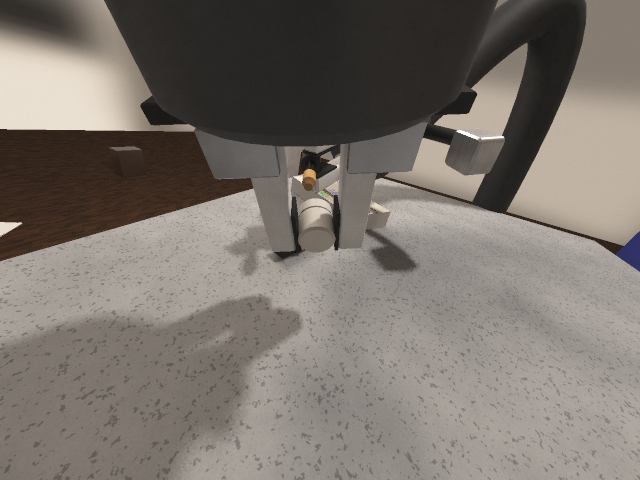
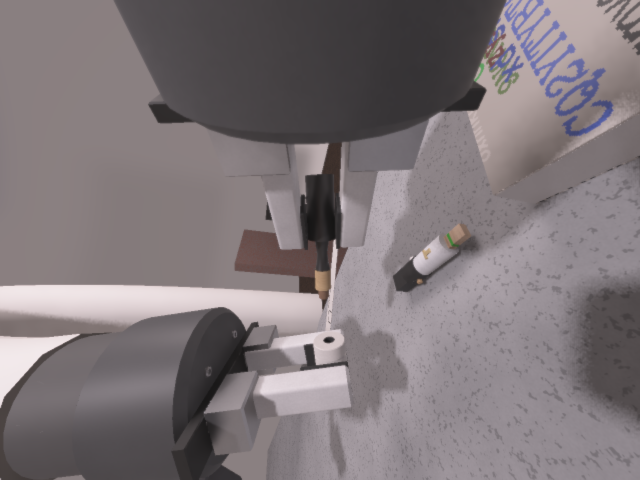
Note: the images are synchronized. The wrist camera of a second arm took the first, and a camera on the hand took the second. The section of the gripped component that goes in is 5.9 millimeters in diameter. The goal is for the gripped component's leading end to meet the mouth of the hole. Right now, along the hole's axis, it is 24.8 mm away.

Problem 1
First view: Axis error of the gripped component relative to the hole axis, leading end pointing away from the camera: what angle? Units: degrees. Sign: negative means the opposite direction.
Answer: -5
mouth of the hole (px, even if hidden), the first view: (315, 211)
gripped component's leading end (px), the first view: (308, 187)
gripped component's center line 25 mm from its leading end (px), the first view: (310, 170)
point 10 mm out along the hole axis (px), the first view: (314, 200)
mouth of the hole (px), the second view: (328, 339)
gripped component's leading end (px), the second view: (323, 297)
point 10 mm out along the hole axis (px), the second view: (327, 323)
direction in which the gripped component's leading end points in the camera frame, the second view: [0.04, 0.98, 0.20]
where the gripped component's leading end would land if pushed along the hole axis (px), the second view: (328, 336)
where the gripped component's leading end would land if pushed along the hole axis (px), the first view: (309, 211)
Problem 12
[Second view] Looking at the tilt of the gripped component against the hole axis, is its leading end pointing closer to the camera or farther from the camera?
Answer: farther
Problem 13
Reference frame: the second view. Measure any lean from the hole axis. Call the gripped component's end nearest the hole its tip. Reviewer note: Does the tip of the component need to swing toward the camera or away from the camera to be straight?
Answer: The tip needs to swing 4° toward the camera.
